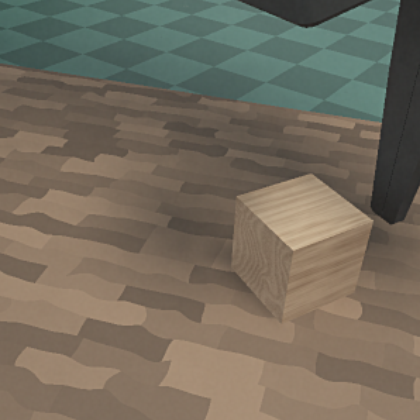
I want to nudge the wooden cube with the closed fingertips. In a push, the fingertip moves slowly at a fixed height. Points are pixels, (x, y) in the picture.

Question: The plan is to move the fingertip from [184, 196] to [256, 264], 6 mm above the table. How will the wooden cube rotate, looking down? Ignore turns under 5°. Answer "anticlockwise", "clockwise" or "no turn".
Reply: anticlockwise
